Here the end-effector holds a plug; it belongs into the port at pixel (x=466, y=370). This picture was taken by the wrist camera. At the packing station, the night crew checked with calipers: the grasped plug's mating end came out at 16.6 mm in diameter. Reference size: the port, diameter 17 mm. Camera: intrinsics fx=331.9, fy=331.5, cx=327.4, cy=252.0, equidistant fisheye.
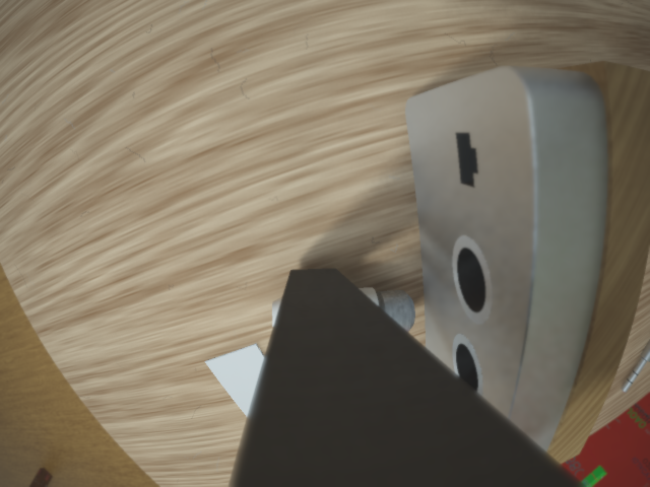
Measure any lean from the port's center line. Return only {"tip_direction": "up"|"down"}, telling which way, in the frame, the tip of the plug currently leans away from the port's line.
{"tip_direction": "down"}
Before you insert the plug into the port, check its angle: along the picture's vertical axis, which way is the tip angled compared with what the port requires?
Down
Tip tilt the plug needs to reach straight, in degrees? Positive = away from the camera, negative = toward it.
-9°
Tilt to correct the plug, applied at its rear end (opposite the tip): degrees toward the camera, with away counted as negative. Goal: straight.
-9°
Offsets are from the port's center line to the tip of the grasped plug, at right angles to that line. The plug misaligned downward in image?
No
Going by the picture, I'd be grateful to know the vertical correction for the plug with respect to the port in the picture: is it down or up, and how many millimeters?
Down, 23.6 mm
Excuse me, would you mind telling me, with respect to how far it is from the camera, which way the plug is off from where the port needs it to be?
Too far from the camera
